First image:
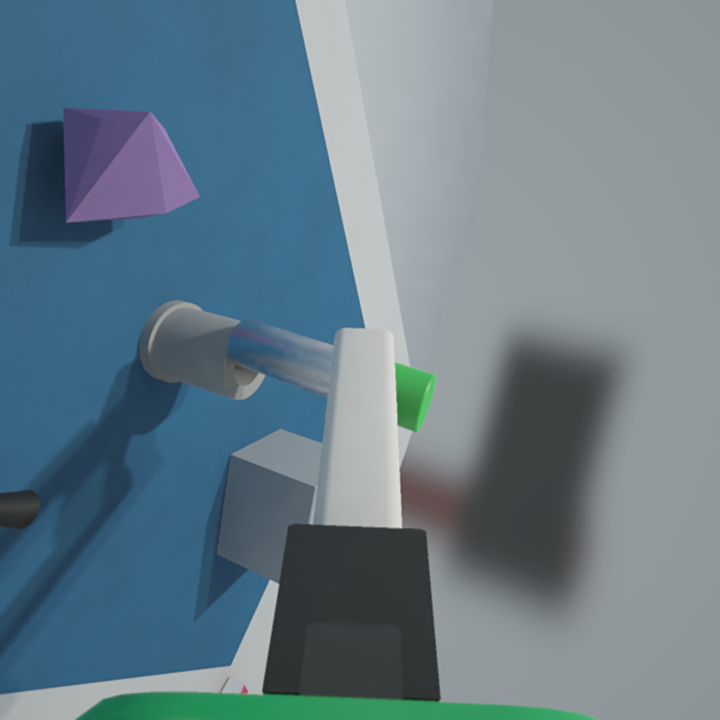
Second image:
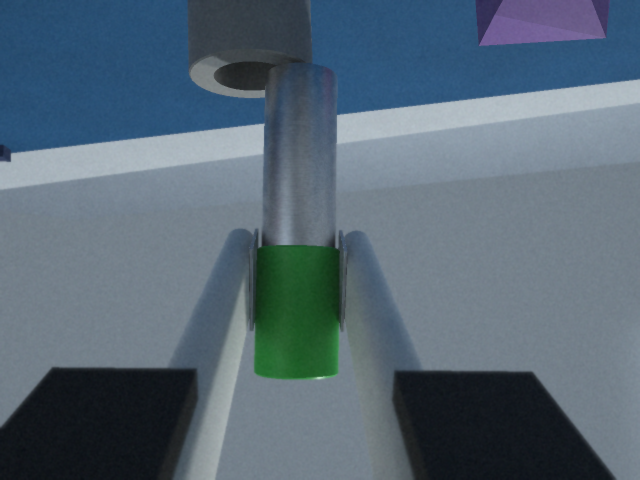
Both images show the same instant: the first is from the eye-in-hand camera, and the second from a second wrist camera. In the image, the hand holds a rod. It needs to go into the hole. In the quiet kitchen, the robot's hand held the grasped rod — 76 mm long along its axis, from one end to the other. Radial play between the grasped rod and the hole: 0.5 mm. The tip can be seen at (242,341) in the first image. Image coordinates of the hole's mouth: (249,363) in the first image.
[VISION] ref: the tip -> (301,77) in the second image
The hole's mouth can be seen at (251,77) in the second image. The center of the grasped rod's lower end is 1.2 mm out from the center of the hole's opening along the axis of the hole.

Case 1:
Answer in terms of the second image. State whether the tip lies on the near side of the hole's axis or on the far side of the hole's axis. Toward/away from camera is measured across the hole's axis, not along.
near side
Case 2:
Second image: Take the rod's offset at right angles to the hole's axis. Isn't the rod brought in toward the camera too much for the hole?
Yes
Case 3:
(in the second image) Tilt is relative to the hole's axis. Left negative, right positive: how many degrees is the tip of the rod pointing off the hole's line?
3°
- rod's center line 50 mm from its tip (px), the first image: (358,380)
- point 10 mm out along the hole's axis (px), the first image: (269,369)
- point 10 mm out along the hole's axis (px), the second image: (252,114)
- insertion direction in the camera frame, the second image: [-0.04, -1.00, 0.09]
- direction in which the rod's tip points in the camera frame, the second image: [0.01, -0.99, 0.10]
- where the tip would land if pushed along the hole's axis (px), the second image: (301,73)
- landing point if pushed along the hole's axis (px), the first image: (240,341)
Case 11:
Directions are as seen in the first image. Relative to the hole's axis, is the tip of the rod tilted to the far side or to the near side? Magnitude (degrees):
near side, 2°
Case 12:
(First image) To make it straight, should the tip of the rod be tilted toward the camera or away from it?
The tip should be tilted 2° away from the camera.
